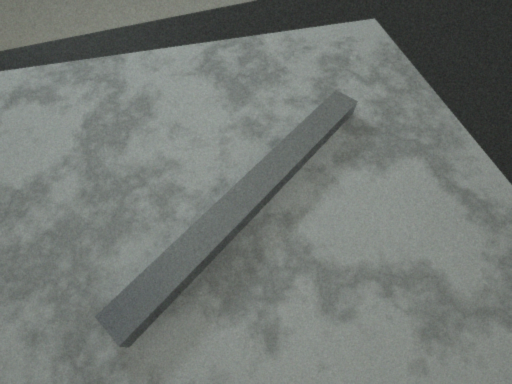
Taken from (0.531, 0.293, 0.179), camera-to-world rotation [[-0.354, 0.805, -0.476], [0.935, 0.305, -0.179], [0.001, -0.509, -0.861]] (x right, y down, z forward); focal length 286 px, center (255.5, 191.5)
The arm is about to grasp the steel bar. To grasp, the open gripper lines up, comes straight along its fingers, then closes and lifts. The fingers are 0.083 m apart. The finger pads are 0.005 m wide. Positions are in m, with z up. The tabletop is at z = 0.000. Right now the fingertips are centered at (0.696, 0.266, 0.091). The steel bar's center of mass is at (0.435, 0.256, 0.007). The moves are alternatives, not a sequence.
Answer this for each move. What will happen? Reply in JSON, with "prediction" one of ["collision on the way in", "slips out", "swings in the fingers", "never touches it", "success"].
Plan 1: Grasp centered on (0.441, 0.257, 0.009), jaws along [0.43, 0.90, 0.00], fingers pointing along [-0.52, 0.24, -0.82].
{"prediction": "success"}
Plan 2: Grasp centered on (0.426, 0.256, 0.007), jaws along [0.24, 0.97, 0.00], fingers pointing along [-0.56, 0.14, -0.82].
{"prediction": "success"}
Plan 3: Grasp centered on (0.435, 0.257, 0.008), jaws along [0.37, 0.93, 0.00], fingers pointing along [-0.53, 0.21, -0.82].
{"prediction": "success"}
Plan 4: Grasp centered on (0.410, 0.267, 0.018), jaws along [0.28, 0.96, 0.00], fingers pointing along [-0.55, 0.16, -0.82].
{"prediction": "never touches it"}
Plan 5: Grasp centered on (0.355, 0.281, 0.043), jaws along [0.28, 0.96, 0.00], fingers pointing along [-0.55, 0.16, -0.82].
{"prediction": "never touches it"}
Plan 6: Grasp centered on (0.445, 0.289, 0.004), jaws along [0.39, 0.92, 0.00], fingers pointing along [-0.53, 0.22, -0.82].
{"prediction": "collision on the way in"}
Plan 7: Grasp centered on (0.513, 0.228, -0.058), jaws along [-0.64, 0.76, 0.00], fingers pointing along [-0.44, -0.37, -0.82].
{"prediction": "collision on the way in"}
